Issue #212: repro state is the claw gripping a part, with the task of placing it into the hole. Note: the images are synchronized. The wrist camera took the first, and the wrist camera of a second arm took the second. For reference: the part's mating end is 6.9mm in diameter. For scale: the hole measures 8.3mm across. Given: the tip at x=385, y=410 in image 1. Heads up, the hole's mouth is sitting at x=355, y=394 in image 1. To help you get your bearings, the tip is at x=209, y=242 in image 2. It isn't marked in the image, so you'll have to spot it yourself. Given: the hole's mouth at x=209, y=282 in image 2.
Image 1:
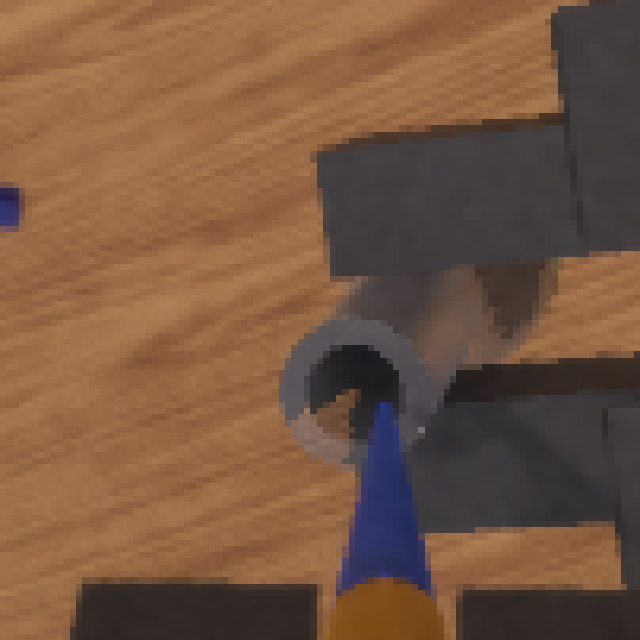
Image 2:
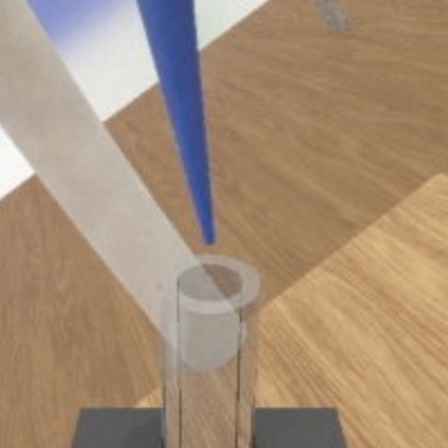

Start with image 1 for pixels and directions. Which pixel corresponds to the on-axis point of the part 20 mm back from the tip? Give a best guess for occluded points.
x=385, y=505
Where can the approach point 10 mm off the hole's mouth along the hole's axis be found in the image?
x=335, y=419
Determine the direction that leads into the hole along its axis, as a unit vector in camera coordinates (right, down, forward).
[0.14, -0.03, 0.99]
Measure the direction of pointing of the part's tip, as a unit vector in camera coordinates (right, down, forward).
[0.00, -0.17, 0.99]
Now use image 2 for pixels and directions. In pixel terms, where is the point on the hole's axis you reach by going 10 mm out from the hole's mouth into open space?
x=210, y=213
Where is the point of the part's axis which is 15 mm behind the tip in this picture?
x=189, y=132
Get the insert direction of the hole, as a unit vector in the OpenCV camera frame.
[0.00, 0.89, 0.45]
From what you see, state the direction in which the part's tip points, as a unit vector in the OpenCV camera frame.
[0.15, 0.82, 0.55]
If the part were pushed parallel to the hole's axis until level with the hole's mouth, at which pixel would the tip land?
x=209, y=299
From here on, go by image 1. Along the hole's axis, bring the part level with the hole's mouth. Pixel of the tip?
x=399, y=390
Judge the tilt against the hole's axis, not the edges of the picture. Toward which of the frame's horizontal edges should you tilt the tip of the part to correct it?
Toward the bottom edge
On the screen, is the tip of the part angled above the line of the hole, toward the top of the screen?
Yes
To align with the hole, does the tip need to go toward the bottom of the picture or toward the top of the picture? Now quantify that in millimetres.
0.4 mm down
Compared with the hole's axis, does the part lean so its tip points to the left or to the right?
left
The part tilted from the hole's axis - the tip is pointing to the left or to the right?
left
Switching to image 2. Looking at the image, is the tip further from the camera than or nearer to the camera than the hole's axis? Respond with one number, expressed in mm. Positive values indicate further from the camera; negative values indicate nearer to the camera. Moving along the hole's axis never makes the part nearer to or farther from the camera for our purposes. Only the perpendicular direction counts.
-3.8
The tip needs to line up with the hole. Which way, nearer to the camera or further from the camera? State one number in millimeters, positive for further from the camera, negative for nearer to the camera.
3.8
